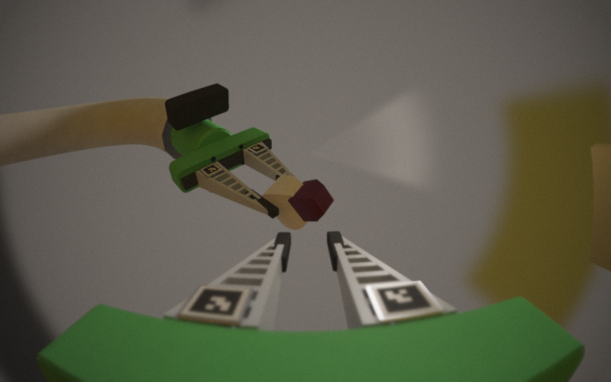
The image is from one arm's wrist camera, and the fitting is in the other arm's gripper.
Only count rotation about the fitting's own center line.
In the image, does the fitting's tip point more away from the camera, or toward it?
Toward
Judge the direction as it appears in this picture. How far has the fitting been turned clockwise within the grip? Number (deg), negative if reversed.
-15
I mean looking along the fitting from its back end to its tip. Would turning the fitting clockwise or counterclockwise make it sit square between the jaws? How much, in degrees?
15° counterclockwise
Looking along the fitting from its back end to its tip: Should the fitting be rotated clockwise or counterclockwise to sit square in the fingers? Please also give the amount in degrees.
15° counterclockwise
